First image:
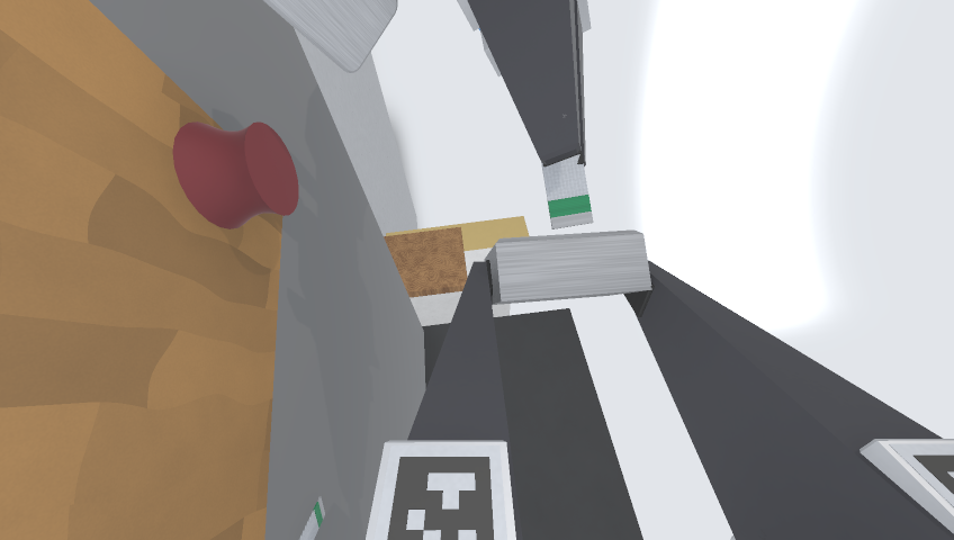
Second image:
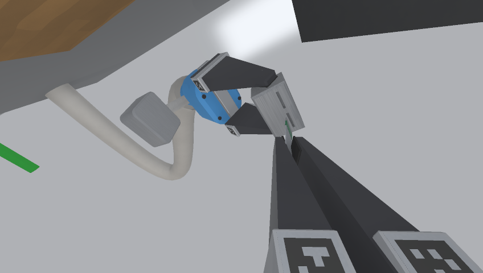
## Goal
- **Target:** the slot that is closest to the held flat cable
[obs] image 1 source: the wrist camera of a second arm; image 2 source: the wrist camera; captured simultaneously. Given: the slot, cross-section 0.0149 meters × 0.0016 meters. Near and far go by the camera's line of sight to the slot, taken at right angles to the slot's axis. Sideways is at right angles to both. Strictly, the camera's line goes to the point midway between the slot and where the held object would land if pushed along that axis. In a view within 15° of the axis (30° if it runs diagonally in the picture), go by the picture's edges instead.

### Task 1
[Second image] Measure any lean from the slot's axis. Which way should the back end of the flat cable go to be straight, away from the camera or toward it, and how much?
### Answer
Away from the camera, 4.2 degrees.
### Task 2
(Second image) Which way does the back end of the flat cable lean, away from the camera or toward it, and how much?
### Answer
Toward the camera, 4.2 degrees.
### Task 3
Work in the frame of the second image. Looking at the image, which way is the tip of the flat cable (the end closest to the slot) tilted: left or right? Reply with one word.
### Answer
right
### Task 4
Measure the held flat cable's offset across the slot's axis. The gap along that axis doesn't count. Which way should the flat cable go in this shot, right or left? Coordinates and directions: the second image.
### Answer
It should go right.
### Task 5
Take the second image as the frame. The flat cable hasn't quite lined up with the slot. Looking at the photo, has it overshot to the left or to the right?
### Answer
It has overshot to the left.
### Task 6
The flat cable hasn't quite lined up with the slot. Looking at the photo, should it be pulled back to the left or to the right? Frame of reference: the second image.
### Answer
It should be pulled back to the right.
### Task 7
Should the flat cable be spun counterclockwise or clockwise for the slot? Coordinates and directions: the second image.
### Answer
Counterclockwise
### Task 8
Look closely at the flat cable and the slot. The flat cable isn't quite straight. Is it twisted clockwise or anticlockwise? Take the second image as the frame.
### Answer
clockwise
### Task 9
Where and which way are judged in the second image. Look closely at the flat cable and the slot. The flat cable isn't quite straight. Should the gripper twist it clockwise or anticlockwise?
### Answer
anticlockwise
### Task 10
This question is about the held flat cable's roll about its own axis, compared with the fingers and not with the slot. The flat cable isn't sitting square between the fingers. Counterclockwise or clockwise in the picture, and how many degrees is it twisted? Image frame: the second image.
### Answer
Counterclockwise, 25.7°
